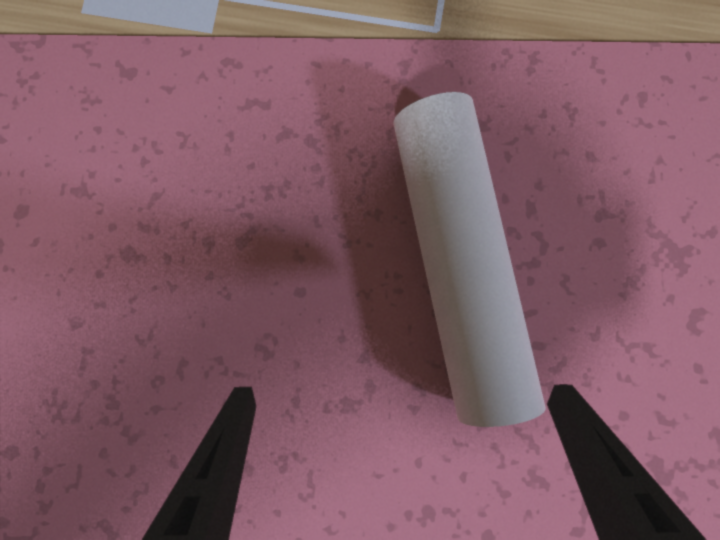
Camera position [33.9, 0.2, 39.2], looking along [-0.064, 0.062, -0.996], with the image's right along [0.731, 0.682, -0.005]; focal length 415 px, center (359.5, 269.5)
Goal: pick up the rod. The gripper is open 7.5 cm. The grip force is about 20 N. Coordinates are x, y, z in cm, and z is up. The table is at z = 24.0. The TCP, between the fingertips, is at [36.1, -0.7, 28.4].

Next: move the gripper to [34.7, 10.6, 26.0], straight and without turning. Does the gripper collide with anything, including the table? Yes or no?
Yes

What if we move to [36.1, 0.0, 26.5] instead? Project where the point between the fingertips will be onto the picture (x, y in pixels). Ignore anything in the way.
[412, 364]

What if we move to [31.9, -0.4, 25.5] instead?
[304, 280]
